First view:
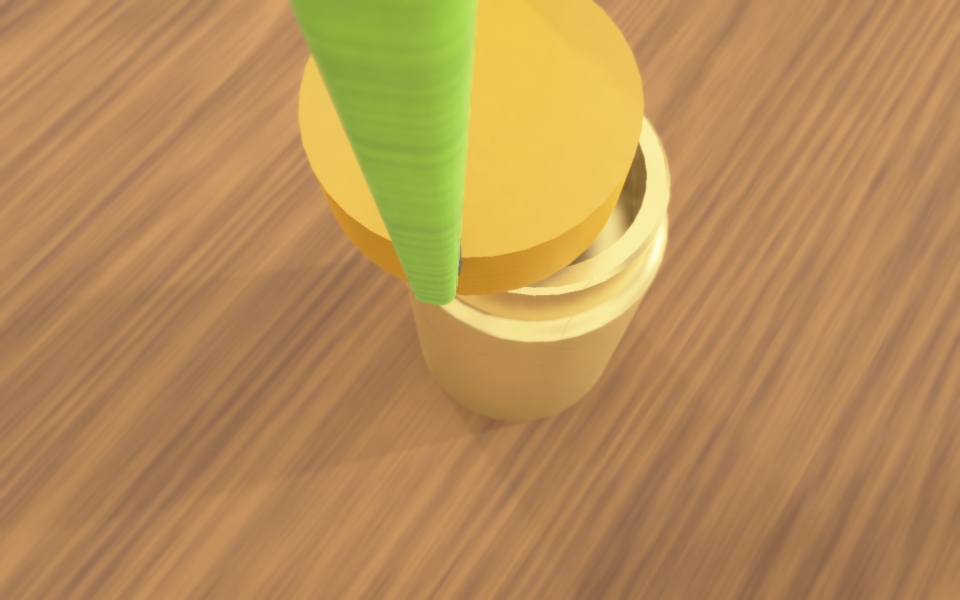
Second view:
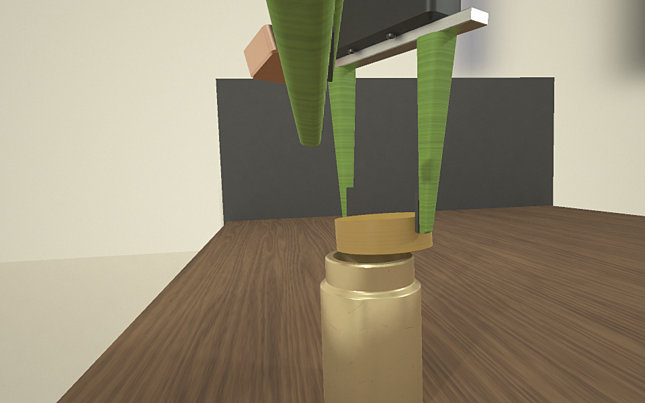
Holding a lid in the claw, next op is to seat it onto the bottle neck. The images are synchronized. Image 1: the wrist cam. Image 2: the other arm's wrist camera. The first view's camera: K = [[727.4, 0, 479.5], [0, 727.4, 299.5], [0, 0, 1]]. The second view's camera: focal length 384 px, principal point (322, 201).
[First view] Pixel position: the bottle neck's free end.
(536, 169)

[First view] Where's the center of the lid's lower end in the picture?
(473, 153)

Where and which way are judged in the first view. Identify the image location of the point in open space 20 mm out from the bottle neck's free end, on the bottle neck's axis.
(545, 106)

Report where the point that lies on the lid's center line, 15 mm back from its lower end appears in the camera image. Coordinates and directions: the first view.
(471, 110)

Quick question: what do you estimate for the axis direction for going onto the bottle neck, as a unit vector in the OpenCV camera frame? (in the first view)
[0.00, 0.38, 0.93]

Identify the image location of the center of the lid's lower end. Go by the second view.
(383, 246)

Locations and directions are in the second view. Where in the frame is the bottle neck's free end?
(368, 254)

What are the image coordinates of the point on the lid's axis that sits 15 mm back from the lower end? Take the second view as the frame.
(382, 222)

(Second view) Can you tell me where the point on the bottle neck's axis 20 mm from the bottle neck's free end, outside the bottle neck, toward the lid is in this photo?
(368, 221)

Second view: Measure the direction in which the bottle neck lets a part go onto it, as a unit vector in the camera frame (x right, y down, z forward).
[0.03, 1.00, 0.08]

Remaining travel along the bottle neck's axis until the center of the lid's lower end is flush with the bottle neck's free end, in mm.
3 mm

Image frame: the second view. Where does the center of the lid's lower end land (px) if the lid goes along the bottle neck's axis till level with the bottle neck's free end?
(384, 251)

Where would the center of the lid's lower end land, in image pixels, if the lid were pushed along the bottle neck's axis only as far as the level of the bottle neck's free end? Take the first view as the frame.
(473, 162)

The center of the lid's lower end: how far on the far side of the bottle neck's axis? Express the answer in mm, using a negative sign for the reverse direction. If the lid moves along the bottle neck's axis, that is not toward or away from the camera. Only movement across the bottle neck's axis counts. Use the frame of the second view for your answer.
9

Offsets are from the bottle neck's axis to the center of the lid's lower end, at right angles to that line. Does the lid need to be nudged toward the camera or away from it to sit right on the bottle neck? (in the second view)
Toward it

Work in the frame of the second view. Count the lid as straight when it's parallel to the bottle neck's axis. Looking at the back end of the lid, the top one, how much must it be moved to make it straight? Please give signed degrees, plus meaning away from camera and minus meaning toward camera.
-3°

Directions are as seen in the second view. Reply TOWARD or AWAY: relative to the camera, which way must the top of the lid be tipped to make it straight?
TOWARD

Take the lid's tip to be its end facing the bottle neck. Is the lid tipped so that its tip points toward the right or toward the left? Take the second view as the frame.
Its tip points toward the right.
